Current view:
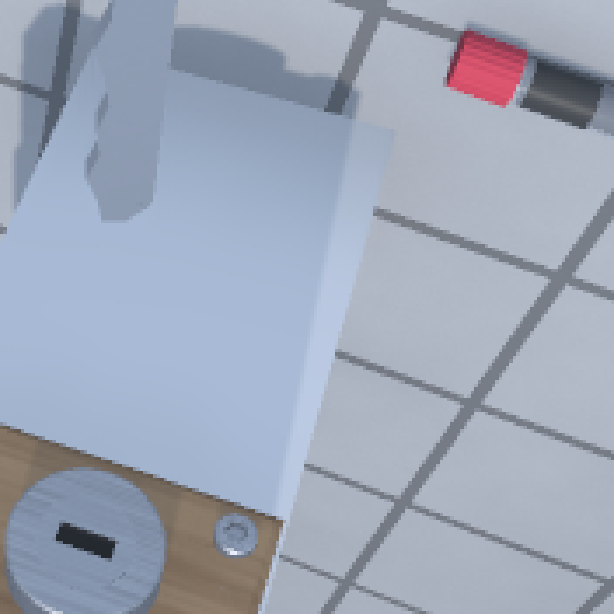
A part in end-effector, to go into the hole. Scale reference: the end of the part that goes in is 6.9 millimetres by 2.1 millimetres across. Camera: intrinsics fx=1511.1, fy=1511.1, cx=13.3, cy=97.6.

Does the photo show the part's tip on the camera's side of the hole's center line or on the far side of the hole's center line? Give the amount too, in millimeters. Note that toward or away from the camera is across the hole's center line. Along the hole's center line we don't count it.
camera's side, 0.6 mm

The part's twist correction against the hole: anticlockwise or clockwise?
The twist correction is clockwise.

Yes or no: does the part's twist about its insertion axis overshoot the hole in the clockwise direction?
No
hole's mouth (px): (85, 540)
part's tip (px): (113, 213)
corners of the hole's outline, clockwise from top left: (61, 521), (117, 541), (110, 560), (54, 540)
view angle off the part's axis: 37°
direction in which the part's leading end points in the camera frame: [0.00, 0.65, 0.76]
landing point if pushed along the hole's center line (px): (83, 544)
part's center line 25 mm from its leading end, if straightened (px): (129, 26)
